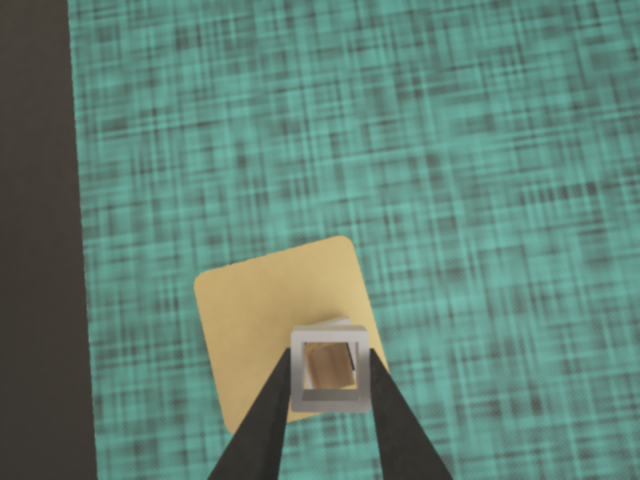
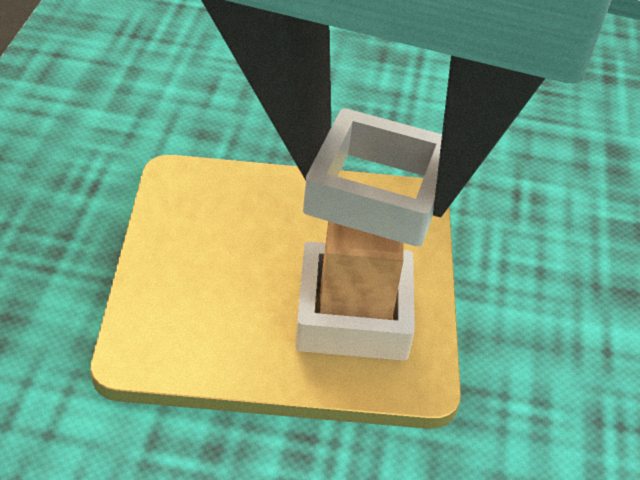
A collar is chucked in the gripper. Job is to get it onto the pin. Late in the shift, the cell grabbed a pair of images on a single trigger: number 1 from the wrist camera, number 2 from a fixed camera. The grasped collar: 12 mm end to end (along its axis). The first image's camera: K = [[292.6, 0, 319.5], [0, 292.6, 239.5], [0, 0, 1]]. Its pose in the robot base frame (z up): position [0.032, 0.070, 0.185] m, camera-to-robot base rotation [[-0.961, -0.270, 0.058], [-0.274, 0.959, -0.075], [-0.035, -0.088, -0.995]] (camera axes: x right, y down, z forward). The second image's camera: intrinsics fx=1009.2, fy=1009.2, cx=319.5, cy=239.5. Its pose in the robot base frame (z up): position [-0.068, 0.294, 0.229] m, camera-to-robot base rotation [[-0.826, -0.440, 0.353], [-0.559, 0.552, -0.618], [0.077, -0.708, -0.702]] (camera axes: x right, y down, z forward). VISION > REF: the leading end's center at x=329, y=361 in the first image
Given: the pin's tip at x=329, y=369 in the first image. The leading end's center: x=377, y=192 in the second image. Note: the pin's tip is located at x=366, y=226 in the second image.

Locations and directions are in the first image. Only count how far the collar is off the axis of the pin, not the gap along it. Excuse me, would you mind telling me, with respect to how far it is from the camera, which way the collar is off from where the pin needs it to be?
Too near the camera
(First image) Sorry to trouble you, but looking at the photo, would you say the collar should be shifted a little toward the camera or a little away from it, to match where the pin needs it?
away
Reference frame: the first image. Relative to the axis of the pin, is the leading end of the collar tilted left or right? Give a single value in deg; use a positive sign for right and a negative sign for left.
-0.8
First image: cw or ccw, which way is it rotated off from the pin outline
cw
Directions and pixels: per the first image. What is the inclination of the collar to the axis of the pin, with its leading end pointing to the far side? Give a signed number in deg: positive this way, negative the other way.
0.2
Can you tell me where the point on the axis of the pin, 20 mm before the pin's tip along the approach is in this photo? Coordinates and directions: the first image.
x=329, y=386
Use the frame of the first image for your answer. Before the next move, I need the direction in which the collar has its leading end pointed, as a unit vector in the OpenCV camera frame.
[0.02, 0.09, 1.00]
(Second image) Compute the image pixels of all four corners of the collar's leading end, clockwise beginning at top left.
x=337, y=141, x=448, y=171, x=421, y=248, x=300, y=214
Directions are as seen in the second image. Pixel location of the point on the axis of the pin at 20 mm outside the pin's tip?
x=375, y=170
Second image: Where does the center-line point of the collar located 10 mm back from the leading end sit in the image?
x=382, y=164
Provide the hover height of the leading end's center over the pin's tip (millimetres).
8
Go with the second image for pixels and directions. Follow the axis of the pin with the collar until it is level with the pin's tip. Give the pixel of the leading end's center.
x=373, y=212
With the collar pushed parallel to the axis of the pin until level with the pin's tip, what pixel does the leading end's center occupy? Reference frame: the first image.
x=329, y=356
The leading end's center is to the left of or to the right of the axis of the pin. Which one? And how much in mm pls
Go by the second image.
1 mm right
